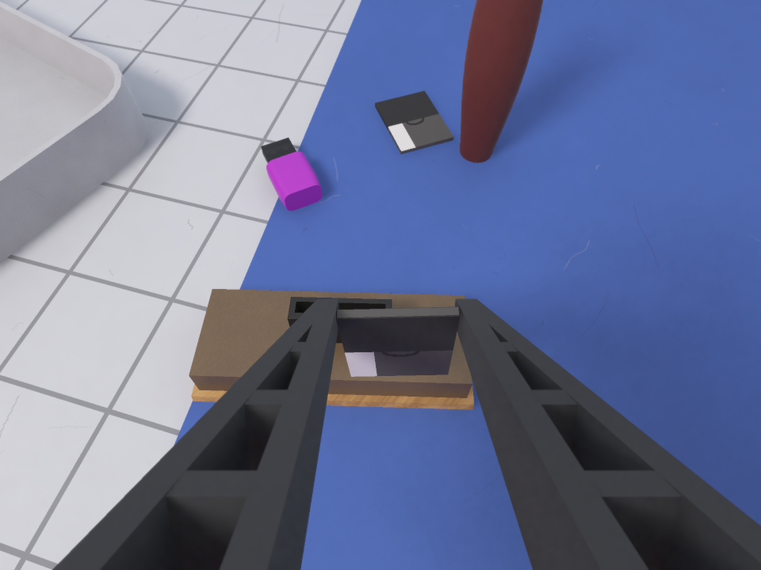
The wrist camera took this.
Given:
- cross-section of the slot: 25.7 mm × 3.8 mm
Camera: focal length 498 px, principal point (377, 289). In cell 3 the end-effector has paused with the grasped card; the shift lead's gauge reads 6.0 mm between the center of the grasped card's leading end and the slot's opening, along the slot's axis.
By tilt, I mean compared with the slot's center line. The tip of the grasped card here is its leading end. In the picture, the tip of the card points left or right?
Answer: right
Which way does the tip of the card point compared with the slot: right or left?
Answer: Right
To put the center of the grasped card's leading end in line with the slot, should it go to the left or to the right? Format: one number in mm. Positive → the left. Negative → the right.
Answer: 15.1
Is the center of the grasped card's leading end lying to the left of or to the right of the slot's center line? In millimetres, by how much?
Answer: Right, 15.1 mm
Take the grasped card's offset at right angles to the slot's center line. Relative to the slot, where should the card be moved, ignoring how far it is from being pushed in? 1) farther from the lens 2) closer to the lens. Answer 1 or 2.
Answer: 1
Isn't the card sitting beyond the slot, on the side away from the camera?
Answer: No
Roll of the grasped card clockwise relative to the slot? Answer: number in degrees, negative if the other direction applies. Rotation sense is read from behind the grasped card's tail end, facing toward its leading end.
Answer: -2
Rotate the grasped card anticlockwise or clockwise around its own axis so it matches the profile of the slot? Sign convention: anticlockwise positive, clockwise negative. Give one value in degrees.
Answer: -2
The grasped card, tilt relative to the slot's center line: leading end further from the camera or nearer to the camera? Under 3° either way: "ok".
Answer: Further
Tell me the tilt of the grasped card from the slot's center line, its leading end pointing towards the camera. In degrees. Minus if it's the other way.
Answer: -5
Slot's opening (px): (340, 308)
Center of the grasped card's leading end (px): (399, 372)
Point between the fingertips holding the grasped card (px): (396, 310)
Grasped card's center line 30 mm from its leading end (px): (397, 317)
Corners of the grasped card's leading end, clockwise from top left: (351, 369), (447, 367), (448, 375), (351, 376)
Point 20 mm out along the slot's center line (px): (335, 265)
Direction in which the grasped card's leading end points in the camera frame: [0.05, 0.50, 0.86]
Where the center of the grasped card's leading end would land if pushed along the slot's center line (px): (398, 382)
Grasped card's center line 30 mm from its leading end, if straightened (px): (404, 306)
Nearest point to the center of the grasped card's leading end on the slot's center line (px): (339, 296)
